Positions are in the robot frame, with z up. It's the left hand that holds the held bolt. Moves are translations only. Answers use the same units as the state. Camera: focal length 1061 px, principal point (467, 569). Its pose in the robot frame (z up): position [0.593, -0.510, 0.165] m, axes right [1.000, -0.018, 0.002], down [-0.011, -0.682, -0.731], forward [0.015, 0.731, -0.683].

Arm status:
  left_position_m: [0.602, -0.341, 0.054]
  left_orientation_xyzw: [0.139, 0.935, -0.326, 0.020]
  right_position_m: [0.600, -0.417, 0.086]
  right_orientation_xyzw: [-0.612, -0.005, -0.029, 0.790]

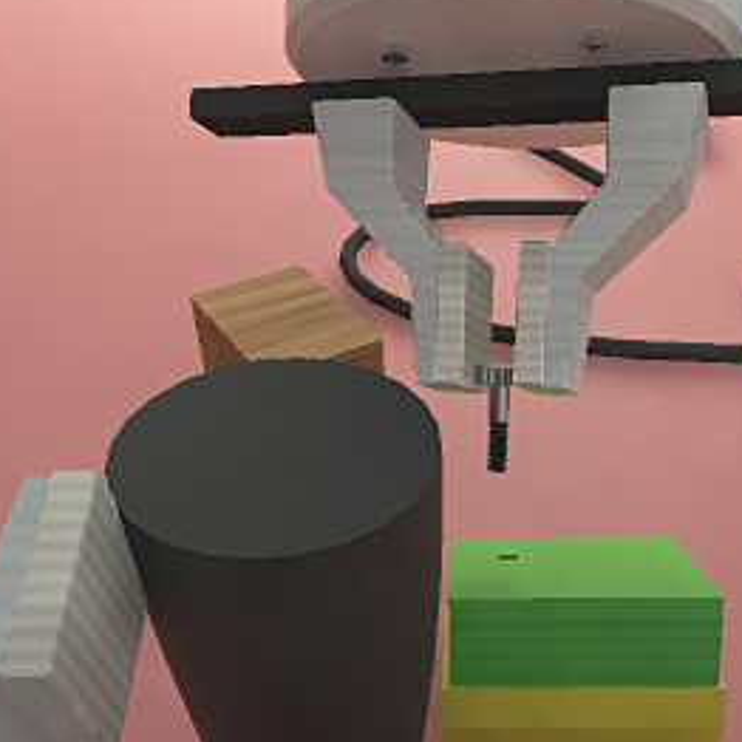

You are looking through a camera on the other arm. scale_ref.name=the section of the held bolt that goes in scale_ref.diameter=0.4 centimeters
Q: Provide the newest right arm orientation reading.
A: [-0.612, -0.005, -0.029, 0.790]
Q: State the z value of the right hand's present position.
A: 0.086 m
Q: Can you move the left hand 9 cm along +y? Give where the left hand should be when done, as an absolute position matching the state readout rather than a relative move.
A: [0.602, -0.251, 0.054]
